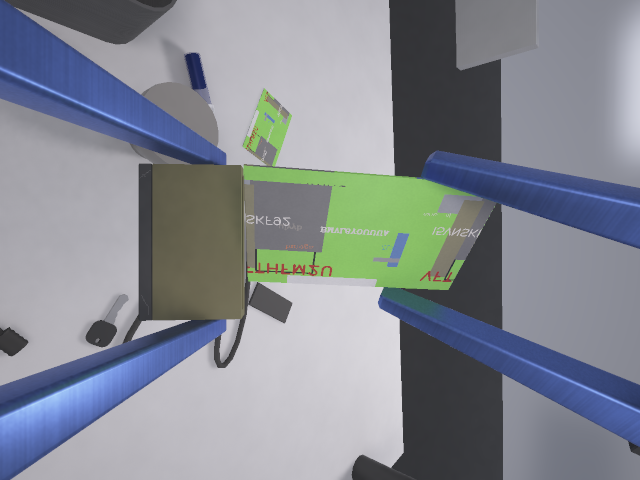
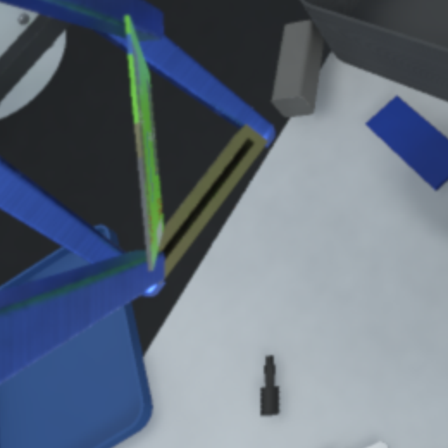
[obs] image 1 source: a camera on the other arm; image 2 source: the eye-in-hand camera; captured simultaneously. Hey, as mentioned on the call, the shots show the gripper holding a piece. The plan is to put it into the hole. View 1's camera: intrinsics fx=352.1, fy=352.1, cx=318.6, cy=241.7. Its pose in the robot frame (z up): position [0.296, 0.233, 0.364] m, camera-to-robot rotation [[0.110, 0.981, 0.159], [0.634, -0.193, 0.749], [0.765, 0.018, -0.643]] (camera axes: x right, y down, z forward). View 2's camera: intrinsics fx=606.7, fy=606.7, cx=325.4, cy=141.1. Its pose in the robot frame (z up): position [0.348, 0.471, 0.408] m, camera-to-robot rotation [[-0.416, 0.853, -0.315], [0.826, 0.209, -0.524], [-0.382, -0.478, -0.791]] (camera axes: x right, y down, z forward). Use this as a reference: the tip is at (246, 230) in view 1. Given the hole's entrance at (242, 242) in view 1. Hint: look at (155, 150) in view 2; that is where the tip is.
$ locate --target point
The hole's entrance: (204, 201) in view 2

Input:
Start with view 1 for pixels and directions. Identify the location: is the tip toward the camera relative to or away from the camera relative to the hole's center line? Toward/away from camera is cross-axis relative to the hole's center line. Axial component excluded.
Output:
toward
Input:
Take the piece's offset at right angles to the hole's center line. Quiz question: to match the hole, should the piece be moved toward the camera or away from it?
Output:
Away from it
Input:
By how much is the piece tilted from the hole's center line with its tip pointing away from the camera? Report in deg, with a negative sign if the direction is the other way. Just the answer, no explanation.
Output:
-1
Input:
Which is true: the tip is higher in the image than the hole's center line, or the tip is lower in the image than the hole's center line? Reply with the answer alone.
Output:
higher
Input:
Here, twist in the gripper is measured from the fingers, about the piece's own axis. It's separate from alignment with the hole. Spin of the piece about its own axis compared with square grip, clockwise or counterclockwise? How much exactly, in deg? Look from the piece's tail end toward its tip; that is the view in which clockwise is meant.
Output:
counterclockwise, 5 degrees
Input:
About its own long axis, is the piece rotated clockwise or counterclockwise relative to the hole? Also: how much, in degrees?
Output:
counterclockwise, 43 degrees
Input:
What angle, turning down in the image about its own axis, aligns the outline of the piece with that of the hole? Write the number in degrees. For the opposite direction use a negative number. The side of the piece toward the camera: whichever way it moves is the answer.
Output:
-43
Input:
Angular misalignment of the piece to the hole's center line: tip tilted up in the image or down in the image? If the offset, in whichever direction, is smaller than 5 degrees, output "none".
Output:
none
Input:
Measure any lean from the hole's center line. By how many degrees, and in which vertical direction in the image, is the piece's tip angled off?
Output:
3° up
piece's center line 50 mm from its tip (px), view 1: (381, 238)
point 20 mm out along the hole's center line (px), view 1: (289, 242)
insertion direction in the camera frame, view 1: [-1.00, 0.00, -0.08]
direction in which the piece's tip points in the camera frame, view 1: [-0.99, -0.06, -0.10]
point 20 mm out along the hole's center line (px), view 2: (207, 202)
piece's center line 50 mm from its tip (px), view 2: (147, 147)
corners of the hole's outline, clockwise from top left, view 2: (248, 137), (254, 142), (158, 269), (150, 264)
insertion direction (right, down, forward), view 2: [-0.25, 0.09, 0.96]
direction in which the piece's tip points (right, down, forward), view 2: [-0.23, 0.03, 0.97]
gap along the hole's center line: 4 mm
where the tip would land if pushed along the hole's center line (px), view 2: (155, 151)
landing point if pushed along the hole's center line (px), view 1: (233, 230)
